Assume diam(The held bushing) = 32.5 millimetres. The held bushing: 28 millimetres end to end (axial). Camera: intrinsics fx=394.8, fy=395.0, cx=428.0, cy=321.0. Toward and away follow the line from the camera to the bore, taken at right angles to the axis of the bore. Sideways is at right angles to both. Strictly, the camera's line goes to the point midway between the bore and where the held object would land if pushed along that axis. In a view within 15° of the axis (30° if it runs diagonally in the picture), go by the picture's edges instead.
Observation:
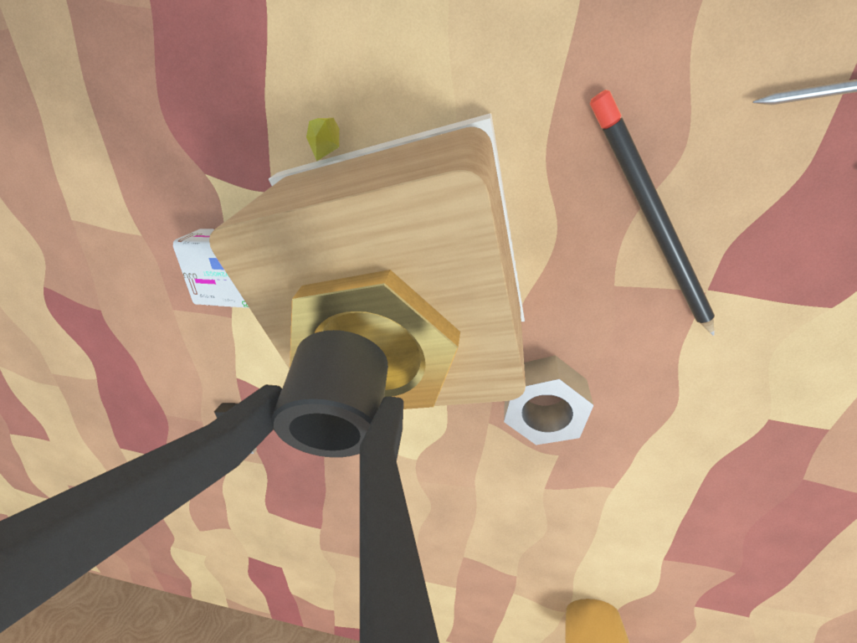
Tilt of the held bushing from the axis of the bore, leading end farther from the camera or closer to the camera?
Closer
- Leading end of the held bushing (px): [342, 362]
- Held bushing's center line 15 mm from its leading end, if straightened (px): [327, 394]
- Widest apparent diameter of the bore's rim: 105 px
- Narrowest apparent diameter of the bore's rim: 73 px
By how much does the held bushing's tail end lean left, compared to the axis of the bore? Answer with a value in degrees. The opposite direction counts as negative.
-8
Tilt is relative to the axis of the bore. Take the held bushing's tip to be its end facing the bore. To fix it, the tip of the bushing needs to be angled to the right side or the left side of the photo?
It needs to be angled to the right side.
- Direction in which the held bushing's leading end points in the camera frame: [0.03, -0.69, 0.72]
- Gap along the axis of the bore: 3.8 mm
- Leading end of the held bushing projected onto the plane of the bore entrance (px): [345, 355]
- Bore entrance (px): [368, 358]
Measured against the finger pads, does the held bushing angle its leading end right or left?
Left
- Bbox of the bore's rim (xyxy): [317, 316, 419, 393]
